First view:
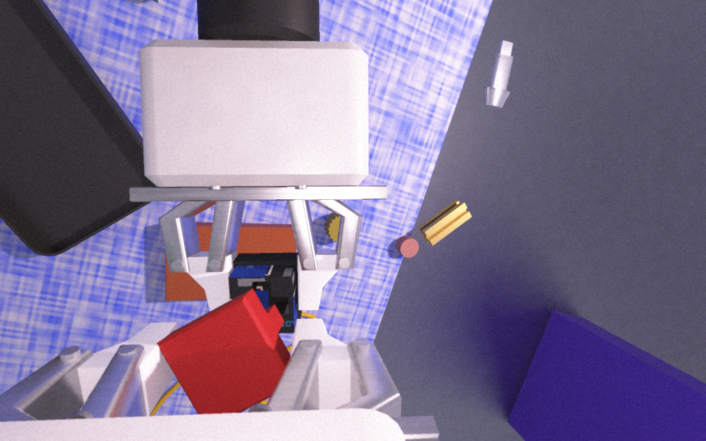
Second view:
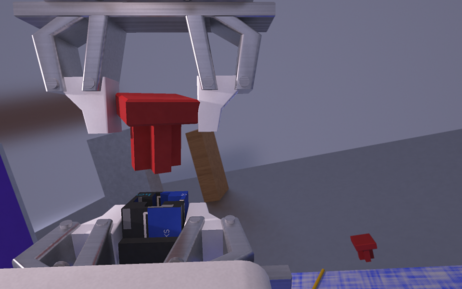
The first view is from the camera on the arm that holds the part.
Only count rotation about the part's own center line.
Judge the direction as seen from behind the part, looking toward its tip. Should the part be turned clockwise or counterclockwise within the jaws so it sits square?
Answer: Clockwise

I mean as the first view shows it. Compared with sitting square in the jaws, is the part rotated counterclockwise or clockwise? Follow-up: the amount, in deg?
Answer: Counterclockwise, 28.2°

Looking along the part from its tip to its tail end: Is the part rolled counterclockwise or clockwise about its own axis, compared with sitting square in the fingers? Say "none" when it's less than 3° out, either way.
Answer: Clockwise

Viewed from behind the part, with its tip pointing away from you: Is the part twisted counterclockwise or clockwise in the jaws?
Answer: Counterclockwise
